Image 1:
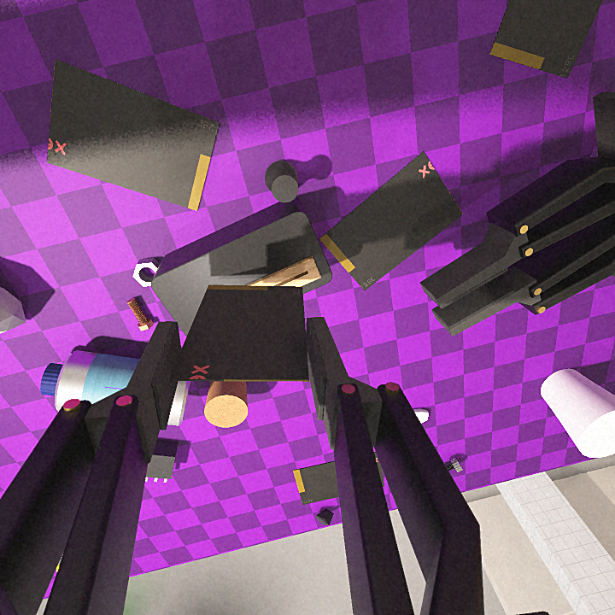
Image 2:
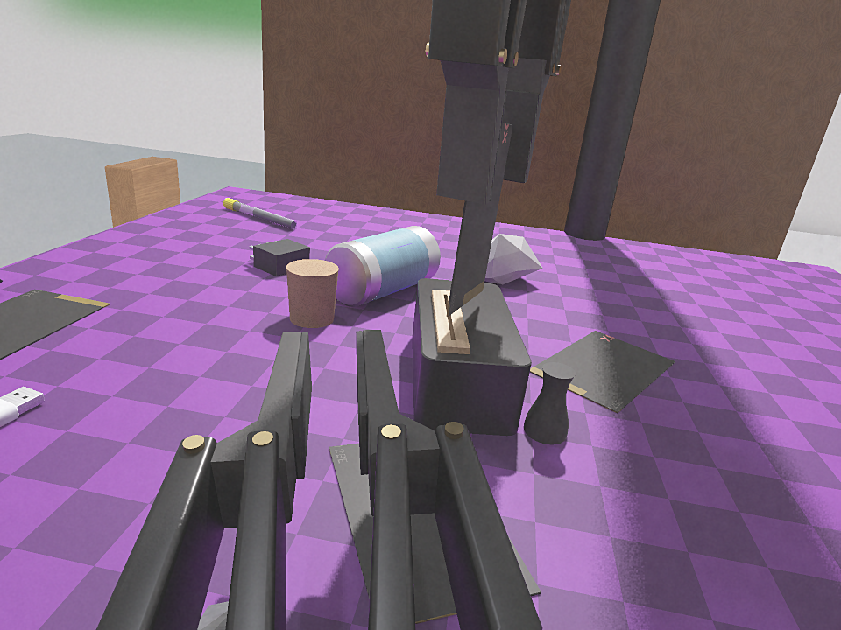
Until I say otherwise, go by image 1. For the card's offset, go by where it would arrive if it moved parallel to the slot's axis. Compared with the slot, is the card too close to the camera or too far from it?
Too close

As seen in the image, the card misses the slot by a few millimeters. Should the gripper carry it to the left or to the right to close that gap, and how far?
To the right, 6 mm

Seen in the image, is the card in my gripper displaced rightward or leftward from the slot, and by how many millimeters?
Leftward, 6 mm

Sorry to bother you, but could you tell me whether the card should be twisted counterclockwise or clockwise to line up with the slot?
Counterclockwise

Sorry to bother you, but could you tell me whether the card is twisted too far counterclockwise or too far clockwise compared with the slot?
Clockwise

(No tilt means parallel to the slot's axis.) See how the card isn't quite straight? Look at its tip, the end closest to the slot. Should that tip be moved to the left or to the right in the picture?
Left

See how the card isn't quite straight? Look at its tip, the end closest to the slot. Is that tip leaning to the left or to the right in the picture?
Right
